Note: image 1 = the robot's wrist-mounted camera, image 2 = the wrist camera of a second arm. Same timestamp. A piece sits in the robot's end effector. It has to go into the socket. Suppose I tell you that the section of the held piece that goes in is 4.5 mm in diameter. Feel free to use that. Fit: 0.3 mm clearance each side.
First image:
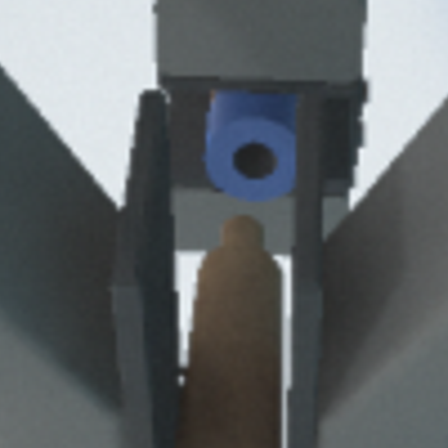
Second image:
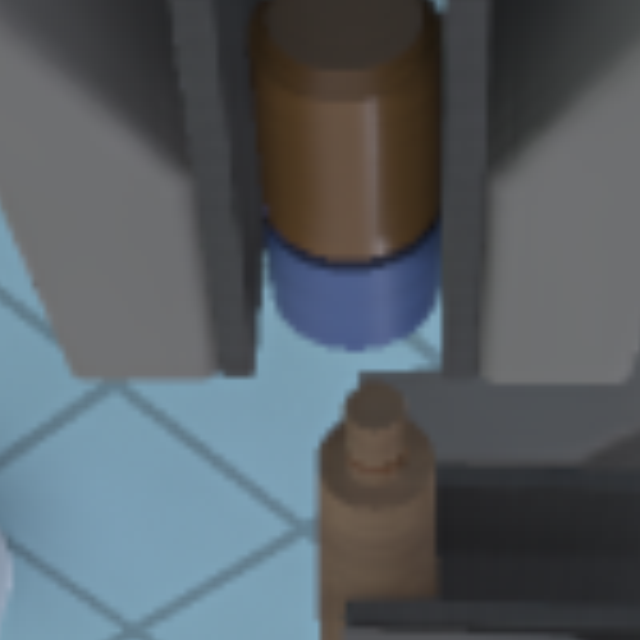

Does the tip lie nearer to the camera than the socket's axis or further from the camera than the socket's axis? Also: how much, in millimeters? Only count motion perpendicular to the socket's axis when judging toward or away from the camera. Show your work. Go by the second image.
The second image: tip at (374, 405), socket at (355, 282)
The first image: tip at (243, 230), socket at (254, 161)
Let g be the gap along the axis, d the offset away from the second image's camera, and s the offset to the right in the second image
s ≈ 1.0 mm
In the second image it looks 8.8 mm out along the axis: 0.62 g - 0.78 d + 0.01 s = 8.8
In the first image it looks -0.7 mm across the axis (right is positive): 1.0 d + 0.02 s = -0.7
Solving: g = 13.3 mm, d = -0.7 mm
=> 0.7 mm nearer
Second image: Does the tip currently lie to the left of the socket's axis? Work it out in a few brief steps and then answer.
Tip at (374, 405), socket at (355, 282)
Gap along the axis ≈ 13.2 mm
Pushed straight in, it lands at (371, 290)
Its miss has a component of 15.0 px to the right
Scale that way ≈ 15.19 px/mm
Offset = 15.0 / 15.19 = 1.0 mm
=> no
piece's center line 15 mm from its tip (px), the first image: (237, 332)
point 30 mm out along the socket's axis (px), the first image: (242, 351)
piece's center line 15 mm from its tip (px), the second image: (376, 515)
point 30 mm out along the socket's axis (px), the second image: (365, 520)
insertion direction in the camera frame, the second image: [-0.01, -0.63, -0.77]
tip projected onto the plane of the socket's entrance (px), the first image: (248, 153)
